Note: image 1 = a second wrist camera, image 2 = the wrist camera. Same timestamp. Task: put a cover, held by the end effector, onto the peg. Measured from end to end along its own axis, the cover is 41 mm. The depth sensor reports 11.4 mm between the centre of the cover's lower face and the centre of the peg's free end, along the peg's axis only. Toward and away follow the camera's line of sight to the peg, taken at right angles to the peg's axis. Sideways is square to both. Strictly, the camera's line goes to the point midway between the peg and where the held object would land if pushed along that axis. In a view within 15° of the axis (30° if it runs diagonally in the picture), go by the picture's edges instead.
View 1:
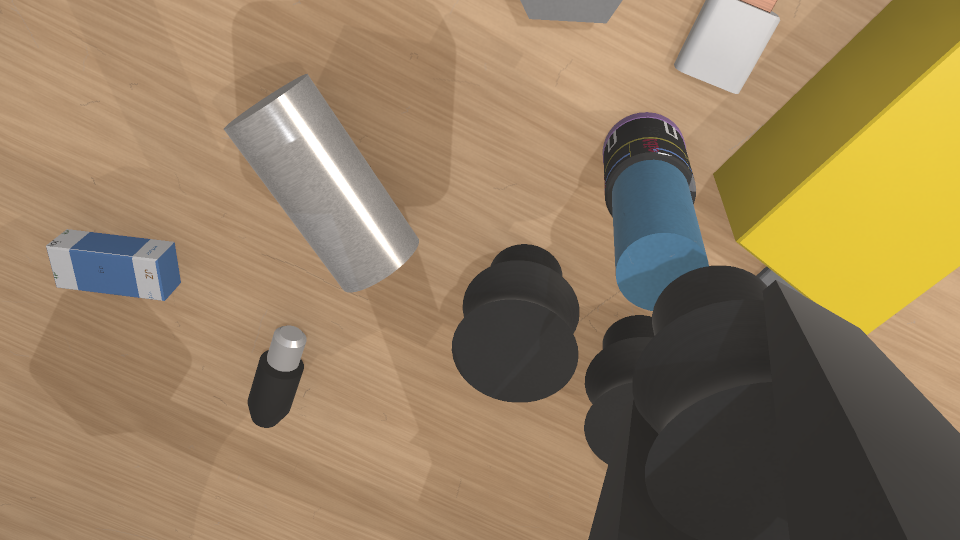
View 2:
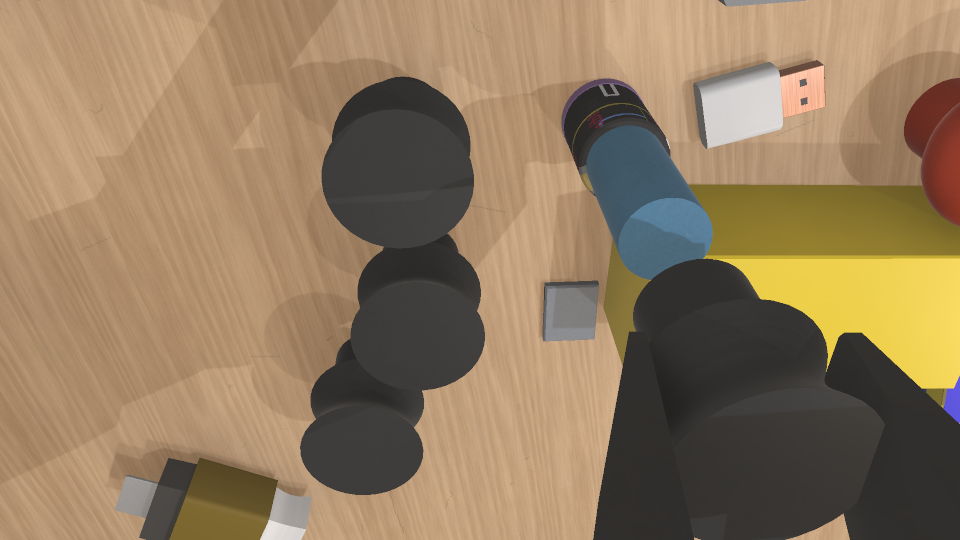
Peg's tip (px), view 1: x=662, y=273
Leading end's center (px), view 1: x=712, y=315
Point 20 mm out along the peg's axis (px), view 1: x=670, y=328
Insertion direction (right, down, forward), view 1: [0.12, -0.50, 0.86]
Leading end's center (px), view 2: x=692, y=308
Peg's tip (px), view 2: x=665, y=240
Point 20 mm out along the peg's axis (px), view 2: x=694, y=295
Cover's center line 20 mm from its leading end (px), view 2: x=726, y=378
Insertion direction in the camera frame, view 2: [-0.05, -0.52, 0.85]
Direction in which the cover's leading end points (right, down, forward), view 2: [-0.07, -0.56, 0.83]
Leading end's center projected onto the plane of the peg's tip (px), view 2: x=676, y=276
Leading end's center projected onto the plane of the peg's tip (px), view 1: x=705, y=285
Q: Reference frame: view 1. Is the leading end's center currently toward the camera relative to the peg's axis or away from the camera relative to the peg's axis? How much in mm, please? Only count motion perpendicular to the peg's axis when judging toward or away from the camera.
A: 5 mm away
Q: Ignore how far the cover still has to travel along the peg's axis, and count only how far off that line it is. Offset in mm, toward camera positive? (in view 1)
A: -5 mm
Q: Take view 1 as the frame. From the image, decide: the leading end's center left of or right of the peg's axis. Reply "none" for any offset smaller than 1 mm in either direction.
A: Right
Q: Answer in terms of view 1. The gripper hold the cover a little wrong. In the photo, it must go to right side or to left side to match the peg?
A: Left side
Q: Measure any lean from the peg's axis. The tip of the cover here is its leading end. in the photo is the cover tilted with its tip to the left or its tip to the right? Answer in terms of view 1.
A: left
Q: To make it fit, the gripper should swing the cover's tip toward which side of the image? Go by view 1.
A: Right
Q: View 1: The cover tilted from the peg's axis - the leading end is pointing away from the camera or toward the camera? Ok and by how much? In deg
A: 2° toward
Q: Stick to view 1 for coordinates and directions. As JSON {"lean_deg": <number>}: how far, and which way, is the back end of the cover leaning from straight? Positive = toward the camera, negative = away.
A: {"lean_deg": -2}
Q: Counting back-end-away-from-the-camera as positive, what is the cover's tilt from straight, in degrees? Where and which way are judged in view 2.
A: 3 degrees
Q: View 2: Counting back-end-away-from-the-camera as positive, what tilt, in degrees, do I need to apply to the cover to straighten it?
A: -3 degrees
